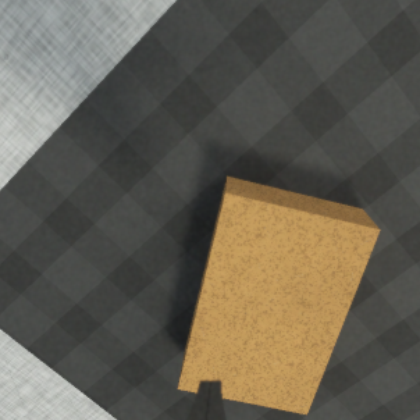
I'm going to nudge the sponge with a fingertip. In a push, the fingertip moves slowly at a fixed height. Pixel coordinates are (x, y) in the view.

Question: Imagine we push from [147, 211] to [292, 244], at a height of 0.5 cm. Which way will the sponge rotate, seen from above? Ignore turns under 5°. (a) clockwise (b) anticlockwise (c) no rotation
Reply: a
